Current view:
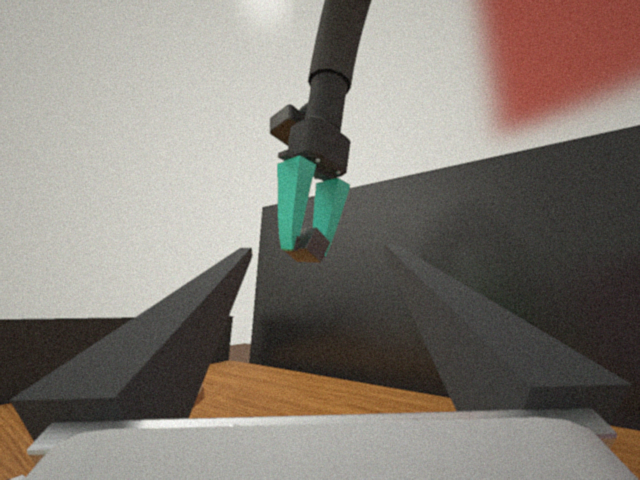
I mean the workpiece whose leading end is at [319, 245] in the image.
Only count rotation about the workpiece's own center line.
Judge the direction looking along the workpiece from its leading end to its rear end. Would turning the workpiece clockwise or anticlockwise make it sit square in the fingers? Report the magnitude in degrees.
anticlockwise, 25 degrees
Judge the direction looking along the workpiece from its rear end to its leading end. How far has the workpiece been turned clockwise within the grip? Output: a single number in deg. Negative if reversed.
-25
